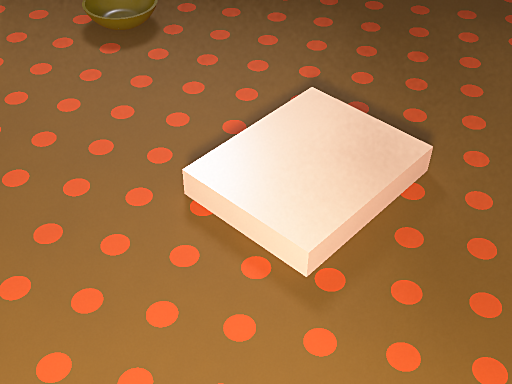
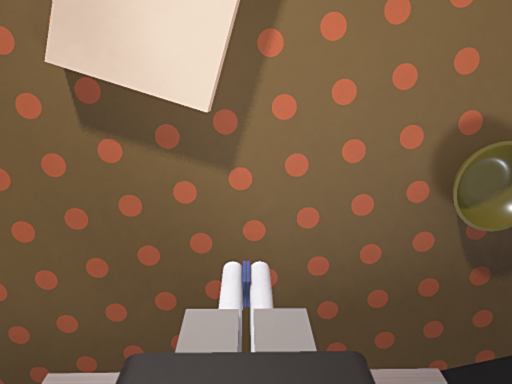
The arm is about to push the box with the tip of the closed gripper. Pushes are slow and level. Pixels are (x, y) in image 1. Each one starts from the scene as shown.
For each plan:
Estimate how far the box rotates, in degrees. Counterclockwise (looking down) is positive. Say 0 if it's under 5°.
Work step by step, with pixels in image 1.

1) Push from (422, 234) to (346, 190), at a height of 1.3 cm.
Center of mass: (309, 170)
The line of the push goes through the center of mass.
That leaves almost no lever to turn it.
Answer: 0

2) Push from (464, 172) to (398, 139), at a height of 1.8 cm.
Center of mass: (309, 170)
Looking along the push, its line passes 7.6 cm right of the center of mass.
Pushing on the right turns it counterclockwise.
Answer: 17

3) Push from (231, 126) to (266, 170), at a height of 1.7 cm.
Center of mass: (309, 170)
Looking along the push, its line passes 3.4 cm right of the center of mass.
Pushing on the right turns it counterclockwise.
Answer: 23

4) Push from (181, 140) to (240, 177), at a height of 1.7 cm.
Center of mass: (309, 170)
Looking along the push, its line passes 4.8 cm right of the center of mass.
Pushing on the right turns it counterclockwise.
Answer: 17

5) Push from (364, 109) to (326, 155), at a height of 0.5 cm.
Center of mass: (309, 170)
The line of the push goes through the center of mass.
That leaves almost no lever to turn it.
Answer: 0

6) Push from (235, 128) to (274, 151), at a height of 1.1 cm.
Center of mass: (309, 170)
The line of the push goes through the center of mass.
That leaves almost no lever to turn it.
Answer: 0

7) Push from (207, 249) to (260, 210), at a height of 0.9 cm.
Center of mass: (309, 170)
The line of the push goes through the center of mass.
That leaves almost no lever to turn it.
Answer: 0

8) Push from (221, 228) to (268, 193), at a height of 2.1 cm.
Center of mass: (309, 170)
Looking along the push, its line passes 0.1 cm right of the center of mass.
That leaves almost no lever to turn it.
Answer: 0
